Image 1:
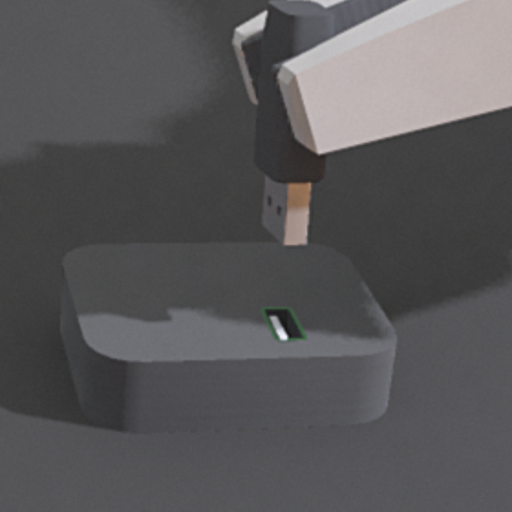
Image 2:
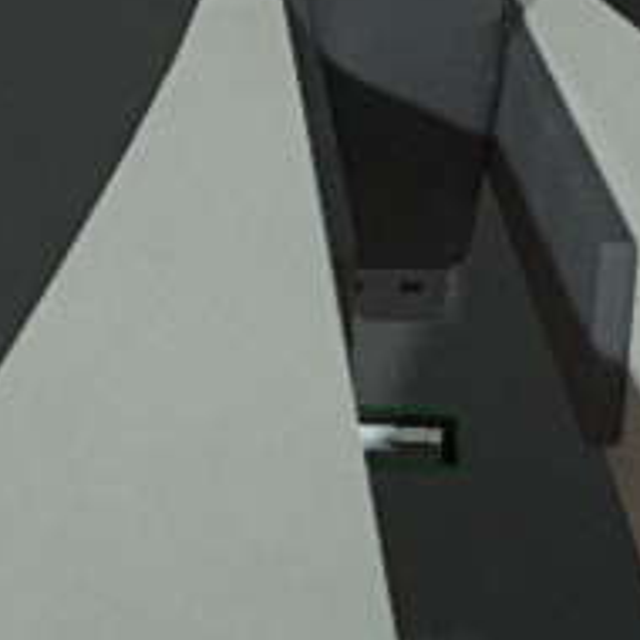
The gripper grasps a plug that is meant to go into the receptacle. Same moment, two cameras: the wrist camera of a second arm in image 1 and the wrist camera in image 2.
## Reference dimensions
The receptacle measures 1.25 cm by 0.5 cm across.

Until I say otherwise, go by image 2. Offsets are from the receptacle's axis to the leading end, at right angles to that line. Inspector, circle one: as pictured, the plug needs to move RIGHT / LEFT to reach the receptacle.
Right
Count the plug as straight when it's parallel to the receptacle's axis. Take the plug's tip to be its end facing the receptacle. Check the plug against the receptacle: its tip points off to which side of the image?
Left
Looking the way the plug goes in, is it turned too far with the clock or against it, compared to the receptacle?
Against it
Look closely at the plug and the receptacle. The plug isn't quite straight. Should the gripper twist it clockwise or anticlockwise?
clockwise
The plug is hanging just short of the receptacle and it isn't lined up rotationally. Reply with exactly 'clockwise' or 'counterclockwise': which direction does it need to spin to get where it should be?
clockwise
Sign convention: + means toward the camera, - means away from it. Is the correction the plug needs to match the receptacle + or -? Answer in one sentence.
The correction is +.
